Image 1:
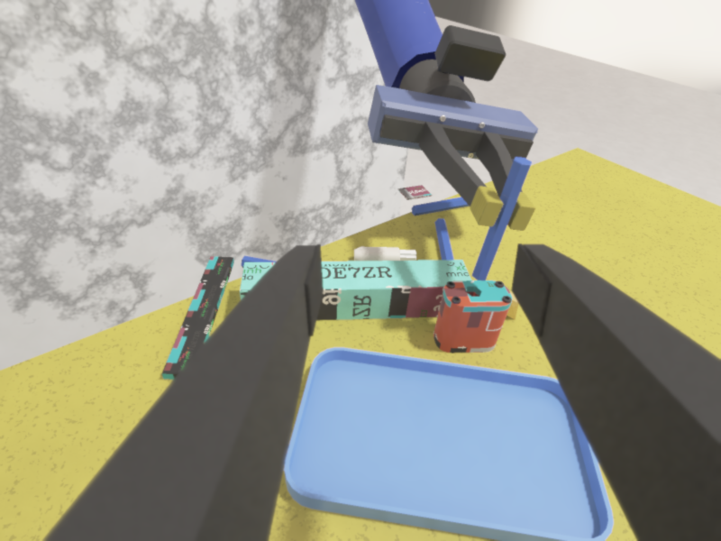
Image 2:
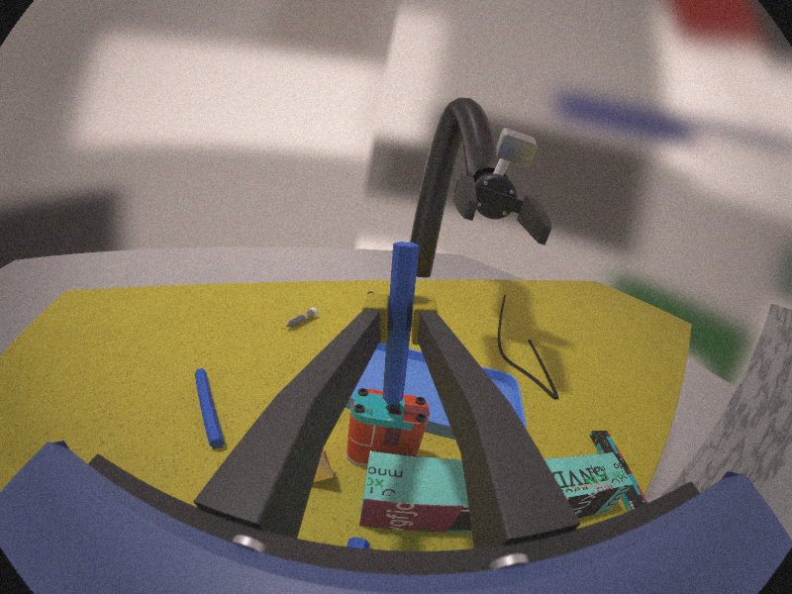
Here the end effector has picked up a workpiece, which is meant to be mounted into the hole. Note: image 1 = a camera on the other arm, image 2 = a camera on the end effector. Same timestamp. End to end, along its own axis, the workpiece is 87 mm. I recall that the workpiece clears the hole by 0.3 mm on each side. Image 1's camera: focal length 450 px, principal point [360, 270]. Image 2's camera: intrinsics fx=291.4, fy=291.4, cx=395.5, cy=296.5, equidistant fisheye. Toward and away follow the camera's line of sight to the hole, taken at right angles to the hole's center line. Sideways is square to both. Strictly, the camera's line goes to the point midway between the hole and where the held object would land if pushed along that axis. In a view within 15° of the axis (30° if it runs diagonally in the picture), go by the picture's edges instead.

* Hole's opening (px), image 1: [473, 291]
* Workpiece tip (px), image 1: [479, 276]
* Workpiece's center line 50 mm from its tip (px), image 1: [502, 214]
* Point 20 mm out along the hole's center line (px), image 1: [479, 269]
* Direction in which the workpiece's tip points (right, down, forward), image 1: [-0.14, 0.79, 0.60]
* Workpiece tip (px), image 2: [392, 399]
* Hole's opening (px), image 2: [395, 408]
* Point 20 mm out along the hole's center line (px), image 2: [401, 382]
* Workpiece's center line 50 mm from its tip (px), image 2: [399, 319]
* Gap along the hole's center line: 10.2 mm
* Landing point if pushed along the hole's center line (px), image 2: [390, 412]
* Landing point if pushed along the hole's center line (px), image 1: [475, 287]

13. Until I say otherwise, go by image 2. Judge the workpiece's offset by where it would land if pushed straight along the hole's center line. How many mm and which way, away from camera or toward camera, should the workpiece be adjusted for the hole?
4.3 mm away from the camera.

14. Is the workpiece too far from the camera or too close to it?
Too close to the camera, by 4.3 mm.

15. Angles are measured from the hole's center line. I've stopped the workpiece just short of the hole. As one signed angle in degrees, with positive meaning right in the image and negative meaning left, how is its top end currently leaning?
-5°

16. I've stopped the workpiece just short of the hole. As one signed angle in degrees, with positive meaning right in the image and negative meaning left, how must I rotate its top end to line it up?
5°

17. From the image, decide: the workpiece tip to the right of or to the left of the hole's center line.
Left

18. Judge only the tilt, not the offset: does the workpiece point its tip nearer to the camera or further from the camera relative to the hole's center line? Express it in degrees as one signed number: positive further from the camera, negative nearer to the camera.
2

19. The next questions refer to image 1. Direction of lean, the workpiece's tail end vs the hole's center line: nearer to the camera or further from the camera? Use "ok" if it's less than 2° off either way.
Further

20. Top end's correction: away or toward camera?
toward
